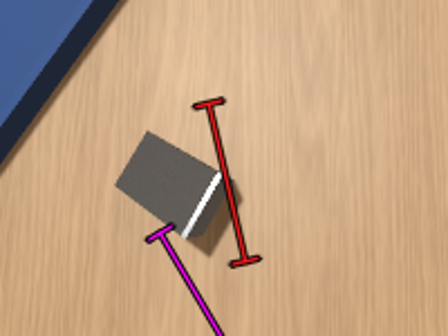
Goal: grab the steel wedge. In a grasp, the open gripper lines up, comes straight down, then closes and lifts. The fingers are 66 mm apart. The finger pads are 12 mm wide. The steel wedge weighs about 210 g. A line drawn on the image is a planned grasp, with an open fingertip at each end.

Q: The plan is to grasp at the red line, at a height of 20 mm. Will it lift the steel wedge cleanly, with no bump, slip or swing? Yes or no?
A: No
